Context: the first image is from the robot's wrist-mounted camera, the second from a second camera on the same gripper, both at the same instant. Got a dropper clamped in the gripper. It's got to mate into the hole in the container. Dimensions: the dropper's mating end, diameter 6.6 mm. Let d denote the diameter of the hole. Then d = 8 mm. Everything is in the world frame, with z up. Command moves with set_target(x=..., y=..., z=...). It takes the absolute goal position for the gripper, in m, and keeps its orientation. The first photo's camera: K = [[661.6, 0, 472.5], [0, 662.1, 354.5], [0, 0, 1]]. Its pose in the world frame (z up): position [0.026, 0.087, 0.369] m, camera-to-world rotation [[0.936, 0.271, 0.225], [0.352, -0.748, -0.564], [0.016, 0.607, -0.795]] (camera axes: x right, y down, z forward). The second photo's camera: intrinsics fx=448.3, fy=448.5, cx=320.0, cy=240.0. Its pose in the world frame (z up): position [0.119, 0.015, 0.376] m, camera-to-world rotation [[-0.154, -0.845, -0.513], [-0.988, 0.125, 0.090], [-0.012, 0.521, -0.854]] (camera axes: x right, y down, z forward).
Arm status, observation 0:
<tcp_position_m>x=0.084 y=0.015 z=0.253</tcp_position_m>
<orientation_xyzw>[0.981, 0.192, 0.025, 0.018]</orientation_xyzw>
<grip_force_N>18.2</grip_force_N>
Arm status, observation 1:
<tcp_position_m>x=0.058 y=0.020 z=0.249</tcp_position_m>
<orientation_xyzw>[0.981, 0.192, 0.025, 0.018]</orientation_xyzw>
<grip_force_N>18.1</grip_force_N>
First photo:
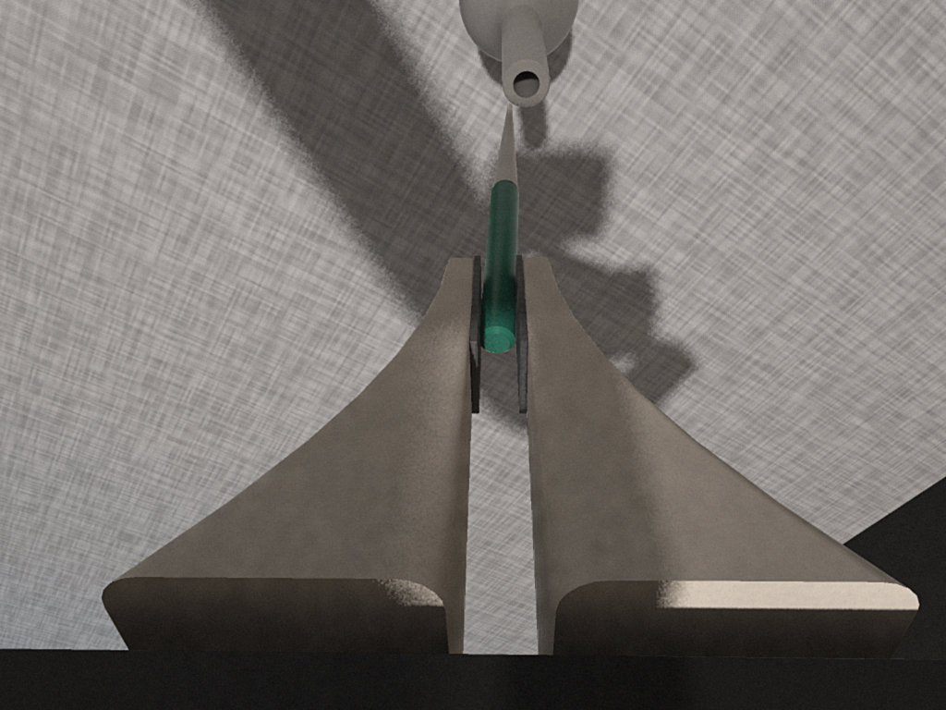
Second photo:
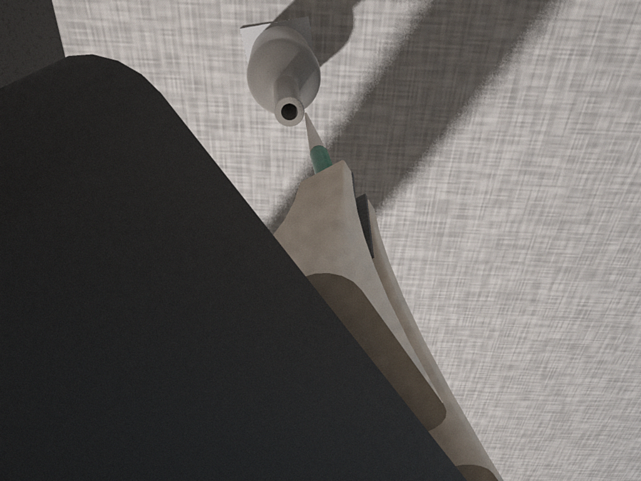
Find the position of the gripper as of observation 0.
x=0.084 y=0.015 z=0.253
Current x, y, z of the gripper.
x=0.058 y=0.020 z=0.249
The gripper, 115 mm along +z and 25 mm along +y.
set_target(x=0.058, y=0.045, z=0.364)
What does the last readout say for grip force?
18.1 N
